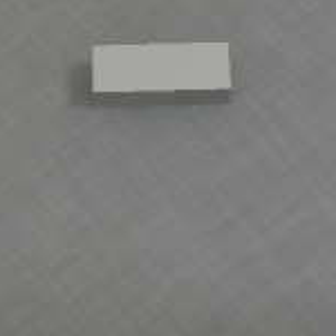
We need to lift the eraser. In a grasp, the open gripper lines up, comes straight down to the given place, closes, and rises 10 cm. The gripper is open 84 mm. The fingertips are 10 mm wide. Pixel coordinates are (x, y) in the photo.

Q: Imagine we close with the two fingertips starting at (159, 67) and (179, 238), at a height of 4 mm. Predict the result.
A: A finger hits the eraser on the way in.
